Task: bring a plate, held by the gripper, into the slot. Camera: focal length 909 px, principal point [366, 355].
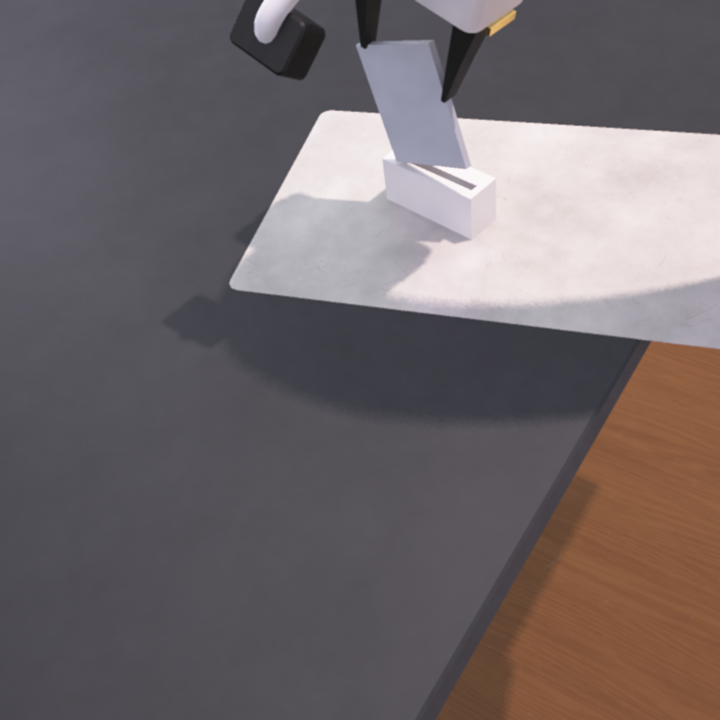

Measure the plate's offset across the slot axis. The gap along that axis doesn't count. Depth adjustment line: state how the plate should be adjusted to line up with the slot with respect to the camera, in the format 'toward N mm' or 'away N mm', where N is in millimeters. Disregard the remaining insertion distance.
away 7.1 mm

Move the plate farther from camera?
Yes

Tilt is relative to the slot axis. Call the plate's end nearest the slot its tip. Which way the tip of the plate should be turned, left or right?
It should be turned to the left.

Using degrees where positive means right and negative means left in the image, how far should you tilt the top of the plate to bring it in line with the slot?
13°

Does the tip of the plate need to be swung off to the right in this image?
No.

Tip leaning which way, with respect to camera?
Toward the camera.

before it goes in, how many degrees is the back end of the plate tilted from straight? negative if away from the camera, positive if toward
-12°

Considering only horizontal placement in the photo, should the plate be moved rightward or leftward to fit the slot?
It should be moved rightward.

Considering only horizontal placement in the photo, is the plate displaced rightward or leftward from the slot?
It's displaced leftward.

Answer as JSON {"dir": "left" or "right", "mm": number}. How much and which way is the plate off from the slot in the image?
{"dir": "left", "mm": 1.9}
